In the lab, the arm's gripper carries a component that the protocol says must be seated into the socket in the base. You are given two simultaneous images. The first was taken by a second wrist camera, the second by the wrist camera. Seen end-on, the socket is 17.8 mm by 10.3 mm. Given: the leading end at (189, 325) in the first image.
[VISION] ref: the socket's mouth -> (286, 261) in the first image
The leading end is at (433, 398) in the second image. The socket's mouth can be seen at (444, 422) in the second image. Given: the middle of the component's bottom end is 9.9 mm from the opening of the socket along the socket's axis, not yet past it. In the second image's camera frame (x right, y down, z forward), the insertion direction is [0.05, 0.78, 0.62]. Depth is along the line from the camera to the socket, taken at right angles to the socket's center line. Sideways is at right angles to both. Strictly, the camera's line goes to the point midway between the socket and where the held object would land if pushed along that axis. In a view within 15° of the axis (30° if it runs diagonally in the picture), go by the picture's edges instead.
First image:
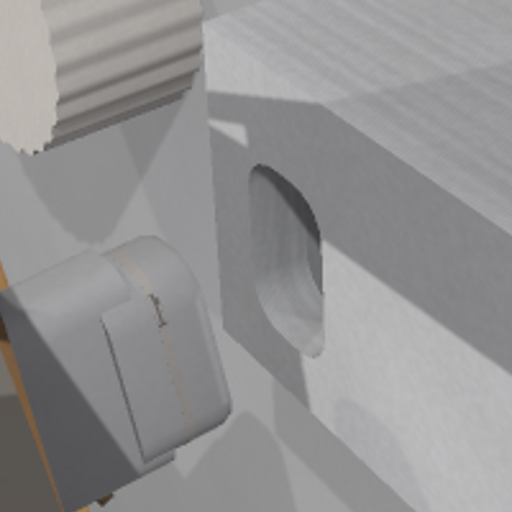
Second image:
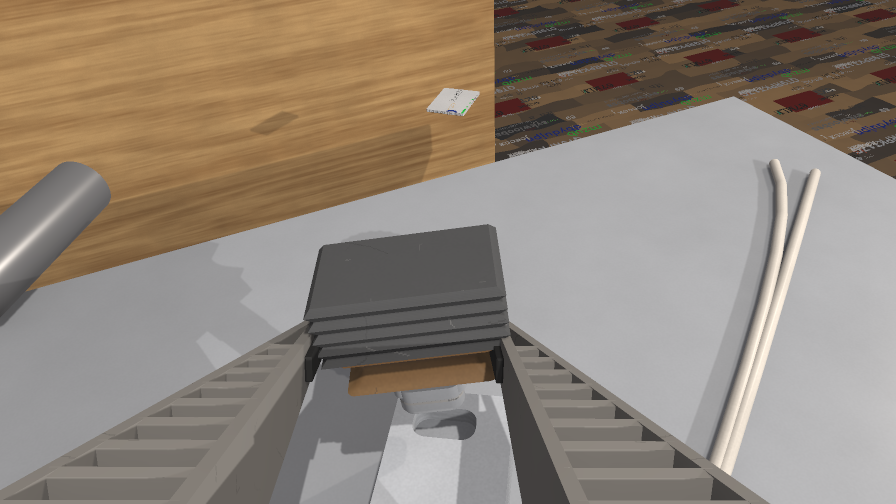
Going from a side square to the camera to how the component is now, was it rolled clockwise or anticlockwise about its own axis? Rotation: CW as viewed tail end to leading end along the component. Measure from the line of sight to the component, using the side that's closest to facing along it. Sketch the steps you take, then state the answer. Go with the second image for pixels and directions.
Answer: Across its leading end, its midline runs from (403, 401) to (463, 395)
Square to the camera, that would run from (404, 405) to (463, 391)
So it's rolled about 9° clockwise
Answer: Clockwise

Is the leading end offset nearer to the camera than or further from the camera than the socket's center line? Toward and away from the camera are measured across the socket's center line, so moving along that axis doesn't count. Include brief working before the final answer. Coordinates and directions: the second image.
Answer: The second image: leading end at (433, 398), socket at (444, 422)
The first image: leading end at (189, 325), socket at (286, 261)
Let g be the gap along the axis, d the offset away from the second image's camera, and s the offset to the right in the second image
s ≈ -2.4 mm
In the second image it looks 6.5 mm out along the axis: 0.6 g + 0.8 d + 0.01 s = 6.5
In the first image it looks 9.7 mm out along the axis: 0.89 g + 0.39 d - 0.22 s = 9.7
Solving: g = 10.0 mm, d = 0.6 mm
Answer: Further

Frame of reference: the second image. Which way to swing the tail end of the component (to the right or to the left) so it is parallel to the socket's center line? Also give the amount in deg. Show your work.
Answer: Leading end at (433, 398)
30 mm back along its center line: (415, 316)
If it were straight, that would be at (425, 318)
The difference has a component of 9.9 px to the left
At about 4.13 px/mm, that's 9.9 / 4.13 = 2.4 mm
Its tail end leans asin(2.4 / 30) = 5° that way, so its leading end points to the right
Answer: 5 degrees right

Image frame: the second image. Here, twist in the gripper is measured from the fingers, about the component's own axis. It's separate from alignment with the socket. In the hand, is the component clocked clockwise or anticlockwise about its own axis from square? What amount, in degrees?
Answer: 1 degree anticlockwise

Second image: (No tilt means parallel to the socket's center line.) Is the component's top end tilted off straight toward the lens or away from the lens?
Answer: Away from the lens, 2 degrees.

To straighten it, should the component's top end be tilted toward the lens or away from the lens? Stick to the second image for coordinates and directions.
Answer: Toward the lens, 2 degrees.

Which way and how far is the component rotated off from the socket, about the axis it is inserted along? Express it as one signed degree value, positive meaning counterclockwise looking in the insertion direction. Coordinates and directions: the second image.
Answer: +10°
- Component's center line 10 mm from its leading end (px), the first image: (87, 376)
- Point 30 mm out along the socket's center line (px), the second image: (438, 348)
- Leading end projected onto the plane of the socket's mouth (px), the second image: (435, 421)
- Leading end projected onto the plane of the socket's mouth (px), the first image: (285, 283)

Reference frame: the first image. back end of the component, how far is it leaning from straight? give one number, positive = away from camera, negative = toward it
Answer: +4°

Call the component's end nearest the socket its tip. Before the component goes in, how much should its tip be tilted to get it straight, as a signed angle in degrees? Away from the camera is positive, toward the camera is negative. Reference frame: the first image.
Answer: +4°
